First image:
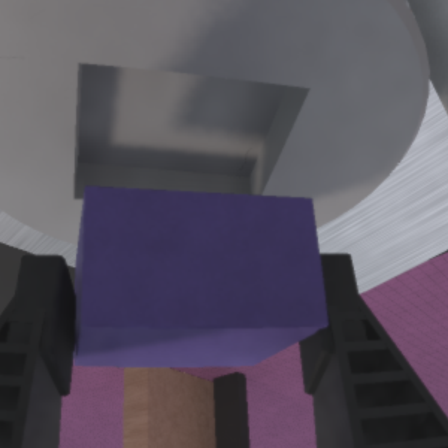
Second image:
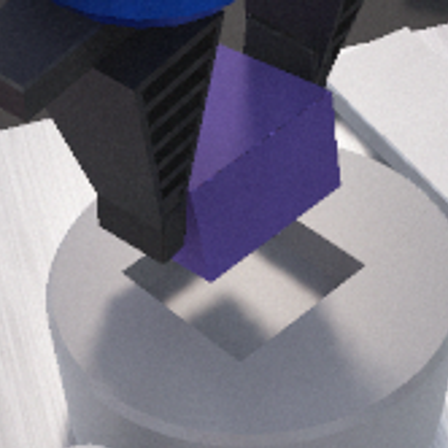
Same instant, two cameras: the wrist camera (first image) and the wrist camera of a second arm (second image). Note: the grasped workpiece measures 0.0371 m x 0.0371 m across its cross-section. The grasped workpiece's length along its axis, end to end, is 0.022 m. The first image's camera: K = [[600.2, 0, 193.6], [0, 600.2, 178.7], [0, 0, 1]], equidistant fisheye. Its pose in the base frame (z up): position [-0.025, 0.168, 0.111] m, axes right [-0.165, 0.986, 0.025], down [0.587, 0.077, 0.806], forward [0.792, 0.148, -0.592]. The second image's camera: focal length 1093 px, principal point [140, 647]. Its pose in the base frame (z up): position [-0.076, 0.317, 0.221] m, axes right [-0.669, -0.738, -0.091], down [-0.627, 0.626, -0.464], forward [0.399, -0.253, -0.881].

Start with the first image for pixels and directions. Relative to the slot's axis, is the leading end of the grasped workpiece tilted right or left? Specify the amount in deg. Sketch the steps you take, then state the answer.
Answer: Leading end at [180, 234]
20 mm back along its center line: [184, 341]
If it were straight, that would be at [181, 335]
The difference has a component of 2.6 px right
At about 5.87 px/mm, that's 2.6 / 5.87 = 0.4 mm
Its back end leans asin(0.4 / 20) = 1° that way, so its leading end points left
Final answer: Left, 1 deg
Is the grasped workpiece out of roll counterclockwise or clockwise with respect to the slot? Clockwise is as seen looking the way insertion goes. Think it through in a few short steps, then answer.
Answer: Across its leading end, its midline runs from [79, 229] to [274, 237]
Matched to the slot, that would run from [79, 231] to [276, 236]
So it's rolled about 2° clockwise
Final answer: Clockwise
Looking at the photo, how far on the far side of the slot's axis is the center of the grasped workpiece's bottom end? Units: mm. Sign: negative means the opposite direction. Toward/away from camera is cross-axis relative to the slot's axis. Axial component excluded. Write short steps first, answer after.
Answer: The first image: leading end at [180, 234], slot at [179, 149]
The second image: leading end at [220, 203], slot at [242, 268]
Let g be the gap along the axis, d the offset away from the first image's camera, and s the offset to the right in the first image
s ≈ 0.0 mm
In the first image it looks 15.6 mm out along the axis: 0.78 g + 0.63 d = 15.6
In the second image it looks -4.6 mm across the axis (right is positive): -0.8 d - 0.6 s = -4.6
Solving: g = 15.4 mm, d = 5.7 mm
Final answer: 5.7
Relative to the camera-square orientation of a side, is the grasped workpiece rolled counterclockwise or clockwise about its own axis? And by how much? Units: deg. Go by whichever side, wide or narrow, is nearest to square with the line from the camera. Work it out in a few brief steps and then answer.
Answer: Across its leading end, its midline runs from [79, 229] to [274, 237]
Square to the camera, that would run from [80, 237] to [279, 229]
So it's rolled about 12° clockwise
Final answer: Clockwise, 12 deg
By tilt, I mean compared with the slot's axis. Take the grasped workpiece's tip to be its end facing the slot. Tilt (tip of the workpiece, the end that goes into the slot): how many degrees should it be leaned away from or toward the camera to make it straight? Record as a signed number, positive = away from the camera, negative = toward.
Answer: 10°
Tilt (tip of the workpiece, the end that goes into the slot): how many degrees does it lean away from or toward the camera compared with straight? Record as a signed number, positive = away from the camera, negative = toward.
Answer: -10°
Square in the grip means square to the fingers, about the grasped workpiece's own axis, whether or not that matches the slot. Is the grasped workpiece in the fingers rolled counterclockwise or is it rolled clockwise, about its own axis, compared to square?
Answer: Clockwise
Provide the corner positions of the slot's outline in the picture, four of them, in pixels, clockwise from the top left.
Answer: [78, 62], [310, 88], [253, 213], [73, 198]
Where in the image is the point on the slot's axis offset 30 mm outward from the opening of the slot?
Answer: [181, 291]
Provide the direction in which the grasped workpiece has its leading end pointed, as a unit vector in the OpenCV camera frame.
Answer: [-0.05, -0.89, 0.45]
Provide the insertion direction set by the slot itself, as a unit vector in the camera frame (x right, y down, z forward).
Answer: [-0.03, -0.81, 0.59]
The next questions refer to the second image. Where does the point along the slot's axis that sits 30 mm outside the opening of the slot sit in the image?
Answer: [240, 156]
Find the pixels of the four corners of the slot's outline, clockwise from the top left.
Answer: [120, 272], [243, 184], [366, 265], [240, 362]
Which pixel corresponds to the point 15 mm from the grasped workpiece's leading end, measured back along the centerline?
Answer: [207, 141]
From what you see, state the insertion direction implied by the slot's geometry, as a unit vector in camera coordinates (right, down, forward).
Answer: [0.09, 0.46, 0.88]
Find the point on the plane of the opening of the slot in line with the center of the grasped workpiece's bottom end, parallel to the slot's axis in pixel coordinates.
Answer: [221, 258]
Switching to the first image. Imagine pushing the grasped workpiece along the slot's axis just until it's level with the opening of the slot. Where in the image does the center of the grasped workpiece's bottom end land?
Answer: [179, 167]
